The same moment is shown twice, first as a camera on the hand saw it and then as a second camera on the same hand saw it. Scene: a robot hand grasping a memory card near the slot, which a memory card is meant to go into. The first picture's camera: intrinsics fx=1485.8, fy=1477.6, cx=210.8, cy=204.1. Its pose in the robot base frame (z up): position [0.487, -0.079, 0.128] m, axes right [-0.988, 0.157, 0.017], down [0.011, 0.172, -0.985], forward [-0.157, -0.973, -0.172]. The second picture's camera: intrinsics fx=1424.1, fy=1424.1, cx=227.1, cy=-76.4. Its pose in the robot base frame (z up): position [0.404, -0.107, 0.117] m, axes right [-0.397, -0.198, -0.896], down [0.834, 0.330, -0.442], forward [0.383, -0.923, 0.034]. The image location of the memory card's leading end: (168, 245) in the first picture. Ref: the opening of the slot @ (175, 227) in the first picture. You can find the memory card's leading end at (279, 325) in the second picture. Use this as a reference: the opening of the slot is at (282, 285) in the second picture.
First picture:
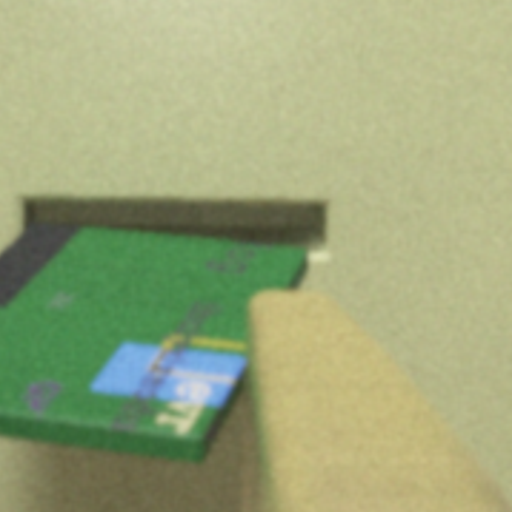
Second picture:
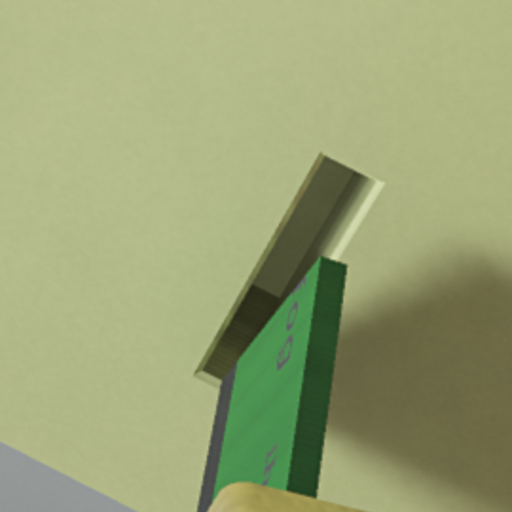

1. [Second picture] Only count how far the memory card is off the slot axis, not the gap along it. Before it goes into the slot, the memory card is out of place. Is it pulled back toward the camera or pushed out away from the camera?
Pushed out
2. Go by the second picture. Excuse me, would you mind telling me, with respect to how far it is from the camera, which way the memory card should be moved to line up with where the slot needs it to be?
Nearer the camera
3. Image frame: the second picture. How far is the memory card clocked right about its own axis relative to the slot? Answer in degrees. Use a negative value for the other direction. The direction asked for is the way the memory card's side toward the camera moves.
0
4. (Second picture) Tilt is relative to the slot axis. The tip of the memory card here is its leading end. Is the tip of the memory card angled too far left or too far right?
Too far left
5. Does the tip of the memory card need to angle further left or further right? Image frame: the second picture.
Further right
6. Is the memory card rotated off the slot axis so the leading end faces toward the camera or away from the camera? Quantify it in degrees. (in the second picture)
toward, 18°
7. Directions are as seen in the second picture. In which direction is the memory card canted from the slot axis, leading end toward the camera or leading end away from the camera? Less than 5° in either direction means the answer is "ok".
toward
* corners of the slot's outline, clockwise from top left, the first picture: (21, 200), (328, 204), (327, 254), (21, 250)
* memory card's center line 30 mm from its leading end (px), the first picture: (33, 413)
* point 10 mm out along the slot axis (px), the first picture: (174, 251)
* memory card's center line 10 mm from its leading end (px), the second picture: (259, 449)
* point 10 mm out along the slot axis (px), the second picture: (253, 374)
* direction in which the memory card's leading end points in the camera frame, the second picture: [0.17, -0.72, 0.67]
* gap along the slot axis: 4 mm
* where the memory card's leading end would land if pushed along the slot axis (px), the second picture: (289, 294)
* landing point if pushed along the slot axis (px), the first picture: (168, 237)
